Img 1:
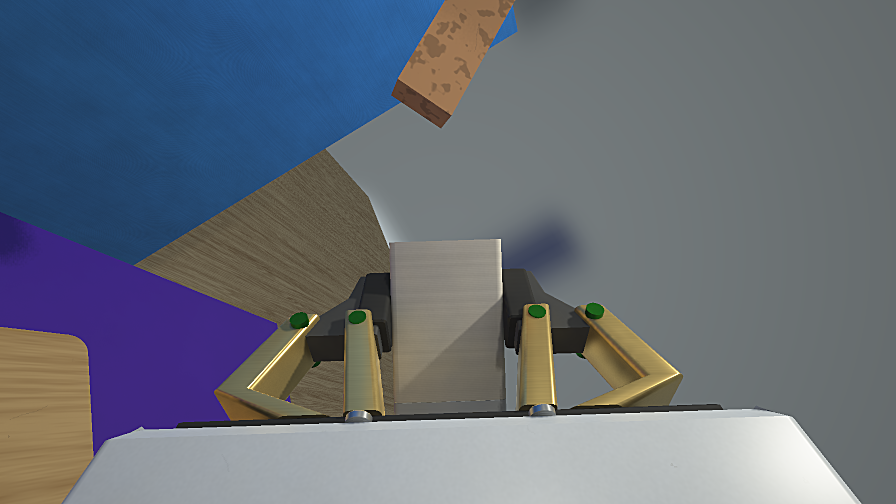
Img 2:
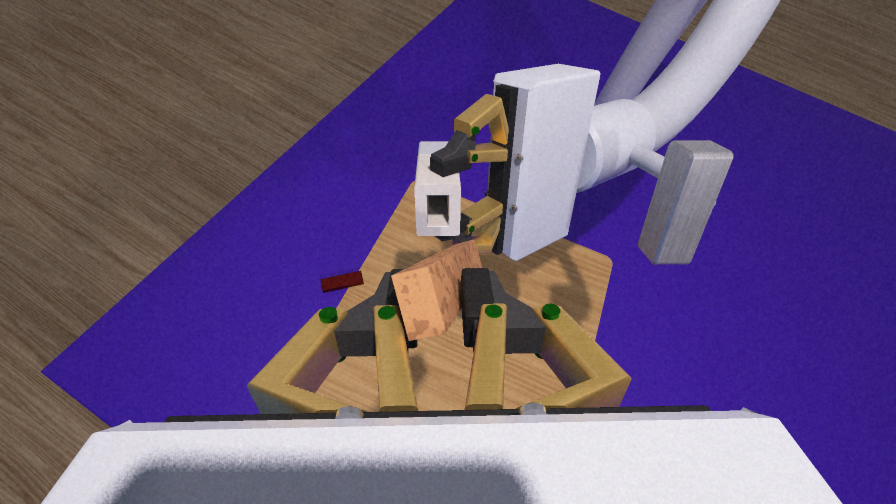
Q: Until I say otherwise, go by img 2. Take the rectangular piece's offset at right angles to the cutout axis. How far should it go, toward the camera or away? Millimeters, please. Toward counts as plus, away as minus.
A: +6.5 mm

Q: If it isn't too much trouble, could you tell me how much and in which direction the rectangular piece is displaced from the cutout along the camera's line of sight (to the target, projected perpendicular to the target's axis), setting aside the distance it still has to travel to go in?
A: 6.5 mm away from the camera

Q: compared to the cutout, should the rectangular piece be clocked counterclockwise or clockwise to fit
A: clockwise

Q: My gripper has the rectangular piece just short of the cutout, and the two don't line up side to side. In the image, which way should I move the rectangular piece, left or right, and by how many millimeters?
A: Left, 14.6 mm

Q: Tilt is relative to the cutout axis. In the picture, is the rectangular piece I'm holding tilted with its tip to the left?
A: No

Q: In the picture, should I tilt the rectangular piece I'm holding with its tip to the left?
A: Yes

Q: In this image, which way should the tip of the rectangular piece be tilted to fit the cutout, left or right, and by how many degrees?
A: Left, 10 degrees

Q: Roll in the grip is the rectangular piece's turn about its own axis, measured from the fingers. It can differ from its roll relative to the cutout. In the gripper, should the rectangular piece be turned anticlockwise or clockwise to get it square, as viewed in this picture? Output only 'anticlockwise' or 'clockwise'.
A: clockwise

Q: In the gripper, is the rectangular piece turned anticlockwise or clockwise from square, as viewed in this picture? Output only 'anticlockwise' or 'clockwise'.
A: anticlockwise

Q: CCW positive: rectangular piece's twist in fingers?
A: +14°

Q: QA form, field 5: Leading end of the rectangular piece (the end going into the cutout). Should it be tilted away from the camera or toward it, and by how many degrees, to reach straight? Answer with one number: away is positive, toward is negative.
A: -29°

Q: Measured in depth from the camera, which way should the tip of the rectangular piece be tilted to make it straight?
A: Toward the camera
